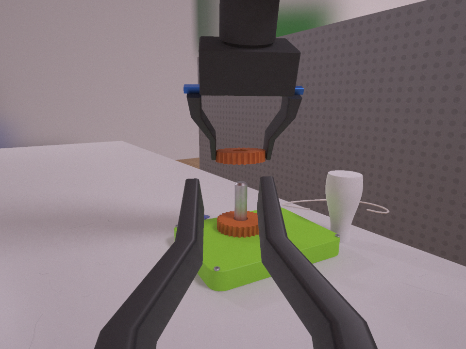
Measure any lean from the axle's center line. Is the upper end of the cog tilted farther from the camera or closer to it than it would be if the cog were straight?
farther
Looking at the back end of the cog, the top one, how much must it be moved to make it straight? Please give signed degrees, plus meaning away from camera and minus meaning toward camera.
-2°
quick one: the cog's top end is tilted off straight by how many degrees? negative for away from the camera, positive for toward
-2°
